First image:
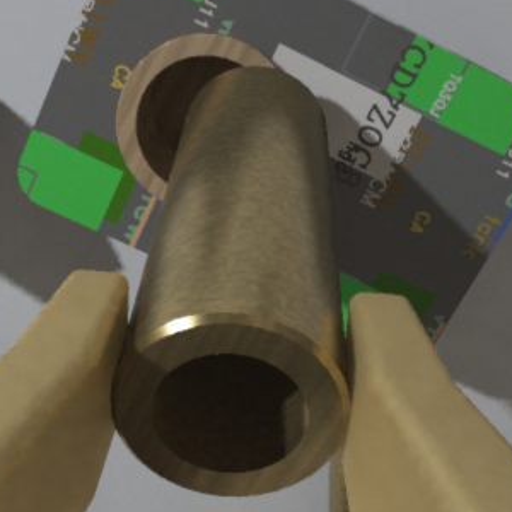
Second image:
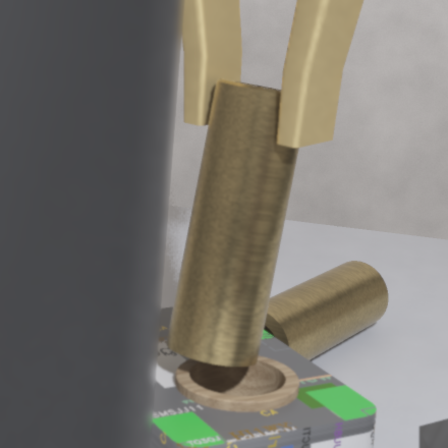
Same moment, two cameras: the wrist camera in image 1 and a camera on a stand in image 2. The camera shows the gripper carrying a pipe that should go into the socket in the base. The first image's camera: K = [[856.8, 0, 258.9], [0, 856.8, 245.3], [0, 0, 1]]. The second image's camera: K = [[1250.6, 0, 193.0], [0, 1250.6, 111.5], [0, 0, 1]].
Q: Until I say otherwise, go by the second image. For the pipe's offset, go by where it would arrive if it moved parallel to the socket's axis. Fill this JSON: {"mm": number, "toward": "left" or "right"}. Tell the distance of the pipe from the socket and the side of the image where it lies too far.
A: {"mm": 9.1, "toward": "left"}
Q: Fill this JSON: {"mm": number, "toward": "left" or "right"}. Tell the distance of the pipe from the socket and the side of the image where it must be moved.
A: {"mm": 9.1, "toward": "right"}
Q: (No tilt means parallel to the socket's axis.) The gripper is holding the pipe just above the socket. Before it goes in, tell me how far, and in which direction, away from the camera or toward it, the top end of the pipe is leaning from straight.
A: 9 degrees, away from the camera
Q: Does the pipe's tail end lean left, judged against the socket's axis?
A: no
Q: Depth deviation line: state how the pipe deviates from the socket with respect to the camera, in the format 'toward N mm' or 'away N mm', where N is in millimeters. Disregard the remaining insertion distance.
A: away 6.4 mm
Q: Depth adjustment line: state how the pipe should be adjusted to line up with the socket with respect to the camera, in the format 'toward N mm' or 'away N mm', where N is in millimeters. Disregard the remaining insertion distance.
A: toward 6.4 mm
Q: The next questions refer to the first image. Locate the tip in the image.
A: [256, 134]
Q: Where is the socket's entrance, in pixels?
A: [207, 127]
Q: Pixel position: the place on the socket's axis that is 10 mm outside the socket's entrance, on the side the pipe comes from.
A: [203, 137]
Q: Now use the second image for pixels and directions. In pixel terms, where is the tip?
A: [211, 352]
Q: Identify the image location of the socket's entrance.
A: [237, 375]
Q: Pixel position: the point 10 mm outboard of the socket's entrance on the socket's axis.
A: [239, 347]
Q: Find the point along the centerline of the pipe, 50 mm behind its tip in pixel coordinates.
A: [239, 207]
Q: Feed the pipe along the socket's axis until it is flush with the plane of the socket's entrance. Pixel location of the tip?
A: [210, 366]
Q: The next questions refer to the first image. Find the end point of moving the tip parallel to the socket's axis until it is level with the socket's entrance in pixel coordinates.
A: [256, 129]
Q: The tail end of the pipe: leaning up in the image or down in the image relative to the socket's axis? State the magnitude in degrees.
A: down, 11°
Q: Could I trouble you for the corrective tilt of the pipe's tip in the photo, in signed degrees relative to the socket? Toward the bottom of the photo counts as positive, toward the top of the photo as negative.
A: +11°
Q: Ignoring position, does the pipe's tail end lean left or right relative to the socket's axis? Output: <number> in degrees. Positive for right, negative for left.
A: -1
